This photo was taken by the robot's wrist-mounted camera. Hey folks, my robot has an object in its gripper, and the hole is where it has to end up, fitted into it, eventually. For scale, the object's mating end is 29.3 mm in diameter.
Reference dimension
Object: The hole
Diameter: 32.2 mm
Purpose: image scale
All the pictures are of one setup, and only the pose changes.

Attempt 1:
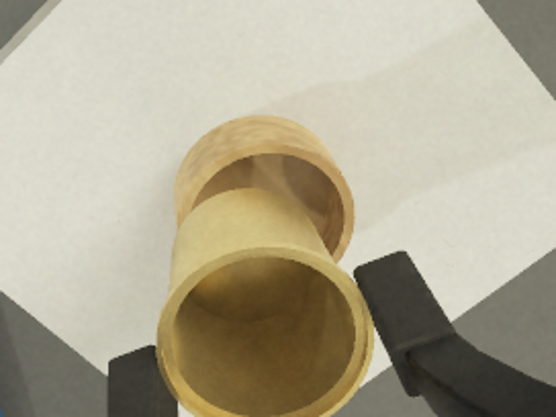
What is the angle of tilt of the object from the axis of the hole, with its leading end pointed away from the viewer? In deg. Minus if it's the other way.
5.1
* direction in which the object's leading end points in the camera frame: [0.04, -0.37, 0.93]
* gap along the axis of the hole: 10 mm

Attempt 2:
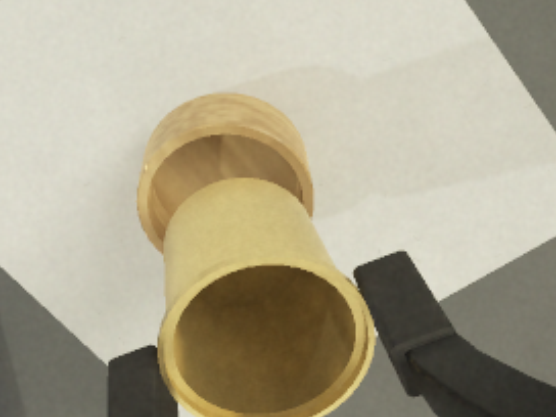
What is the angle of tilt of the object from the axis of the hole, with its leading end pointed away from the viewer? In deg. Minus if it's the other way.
2.3
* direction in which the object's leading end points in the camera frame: [-0.02, -0.47, 0.88]
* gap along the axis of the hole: 13 mm

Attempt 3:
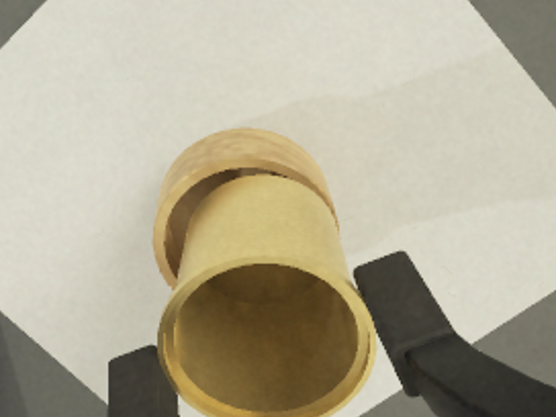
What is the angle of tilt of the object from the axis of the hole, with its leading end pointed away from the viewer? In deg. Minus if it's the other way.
-2.8
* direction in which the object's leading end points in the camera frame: [0.11, -0.48, 0.87]
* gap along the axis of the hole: 2 mm

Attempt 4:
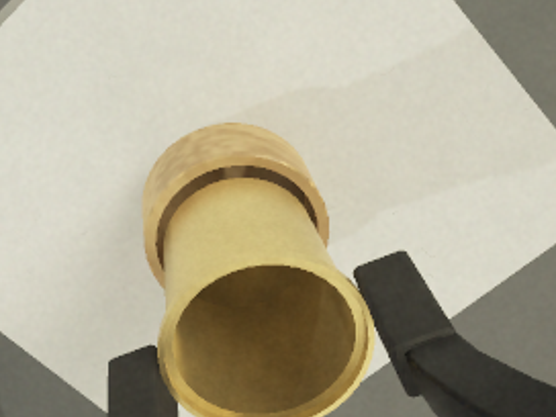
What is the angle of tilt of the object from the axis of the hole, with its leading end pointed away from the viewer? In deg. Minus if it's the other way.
0.0
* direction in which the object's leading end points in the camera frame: [-0.02, -0.47, 0.88]
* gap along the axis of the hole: 2 mm
